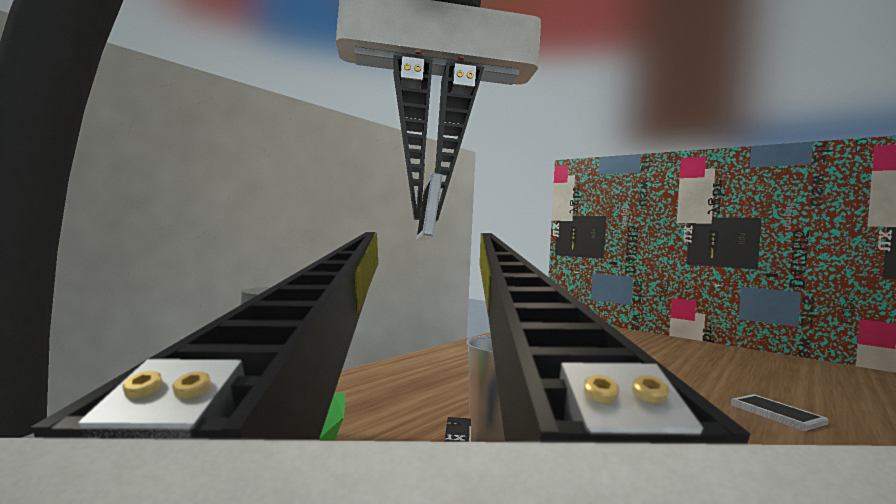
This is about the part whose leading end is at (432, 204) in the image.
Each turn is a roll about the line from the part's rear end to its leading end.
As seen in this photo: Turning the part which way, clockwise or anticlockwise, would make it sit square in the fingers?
Anticlockwise
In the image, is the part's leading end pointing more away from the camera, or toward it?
Toward
